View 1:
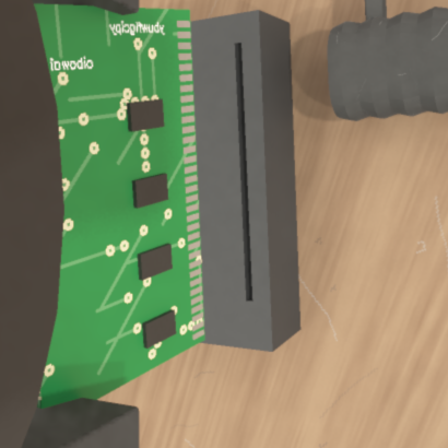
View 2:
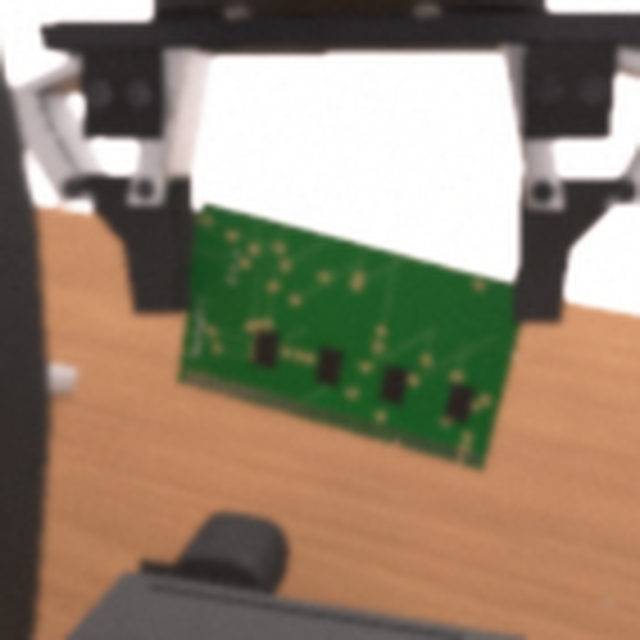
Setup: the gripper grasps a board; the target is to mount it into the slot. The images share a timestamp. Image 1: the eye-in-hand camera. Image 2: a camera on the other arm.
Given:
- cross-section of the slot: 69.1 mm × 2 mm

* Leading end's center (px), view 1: [195, 184]
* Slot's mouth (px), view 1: [243, 174]
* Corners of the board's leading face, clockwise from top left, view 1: [184, 17], [190, 16], [205, 333], [199, 332]
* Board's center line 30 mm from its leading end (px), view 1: [79, 216]
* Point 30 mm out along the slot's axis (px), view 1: [187, 182]
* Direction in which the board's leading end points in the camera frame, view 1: [0.66, -0.21, 0.72]
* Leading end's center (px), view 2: [327, 425]
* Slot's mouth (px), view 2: [302, 611]
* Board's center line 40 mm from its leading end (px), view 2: [360, 251]
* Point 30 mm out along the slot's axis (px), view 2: [316, 480]
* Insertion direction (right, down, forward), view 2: [-0.10, 0.96, 0.26]
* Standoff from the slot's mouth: 40.0 mm
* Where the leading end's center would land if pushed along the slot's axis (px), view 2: [308, 597]
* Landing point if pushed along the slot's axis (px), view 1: [271, 173]
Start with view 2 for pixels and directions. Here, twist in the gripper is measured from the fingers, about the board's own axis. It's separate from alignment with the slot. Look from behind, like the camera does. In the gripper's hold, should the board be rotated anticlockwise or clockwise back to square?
It should be rotated anticlockwise by 7 degrees.
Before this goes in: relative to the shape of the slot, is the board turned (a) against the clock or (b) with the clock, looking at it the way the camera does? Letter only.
b
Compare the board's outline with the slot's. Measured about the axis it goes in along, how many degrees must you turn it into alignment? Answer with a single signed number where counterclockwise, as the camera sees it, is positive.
+5 degrees
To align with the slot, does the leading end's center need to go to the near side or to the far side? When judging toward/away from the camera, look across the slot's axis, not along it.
Near side
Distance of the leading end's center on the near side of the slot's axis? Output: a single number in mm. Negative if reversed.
-7.8
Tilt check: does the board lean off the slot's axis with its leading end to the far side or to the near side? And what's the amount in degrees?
Far side, 13°
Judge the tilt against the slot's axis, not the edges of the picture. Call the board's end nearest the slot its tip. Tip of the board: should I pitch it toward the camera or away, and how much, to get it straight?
Toward, 13°
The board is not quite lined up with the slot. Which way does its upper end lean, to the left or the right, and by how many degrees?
To the right, 4°
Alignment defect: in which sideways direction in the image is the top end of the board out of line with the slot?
Right
